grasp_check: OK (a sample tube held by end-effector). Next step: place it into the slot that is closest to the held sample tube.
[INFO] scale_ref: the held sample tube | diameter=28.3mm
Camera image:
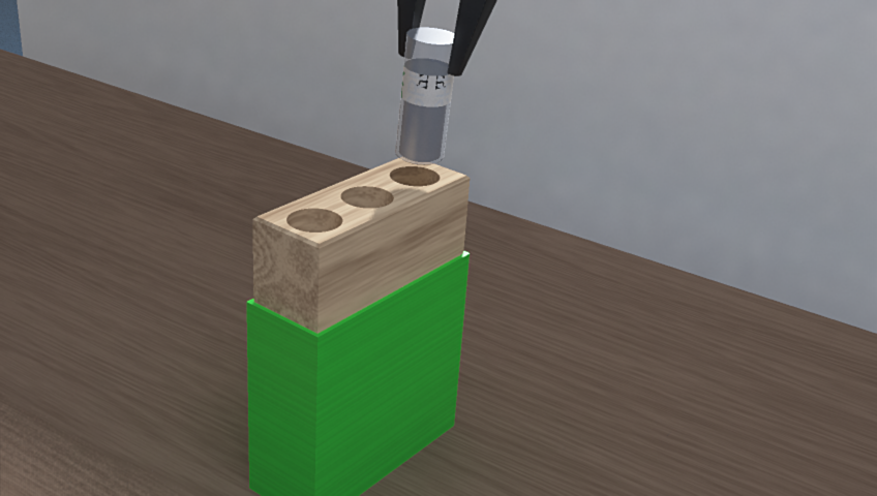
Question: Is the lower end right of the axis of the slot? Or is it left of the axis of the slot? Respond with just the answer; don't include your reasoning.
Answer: right

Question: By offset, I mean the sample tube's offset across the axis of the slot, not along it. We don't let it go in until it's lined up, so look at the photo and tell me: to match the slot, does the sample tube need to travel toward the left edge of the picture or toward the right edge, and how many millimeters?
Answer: Toward the left edge, 2 mm

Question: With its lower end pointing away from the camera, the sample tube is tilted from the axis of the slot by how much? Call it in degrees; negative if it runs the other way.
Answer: 2

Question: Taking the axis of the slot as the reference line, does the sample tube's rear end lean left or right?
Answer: right
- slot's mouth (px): (414, 176)
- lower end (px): (419, 155)
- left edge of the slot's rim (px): (389, 174)
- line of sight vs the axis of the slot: 67°
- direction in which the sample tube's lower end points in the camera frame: [-0.11, 0.87, 0.47]
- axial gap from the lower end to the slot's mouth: 1.3 cm
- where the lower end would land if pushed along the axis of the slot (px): (418, 177)
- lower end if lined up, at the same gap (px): (416, 154)
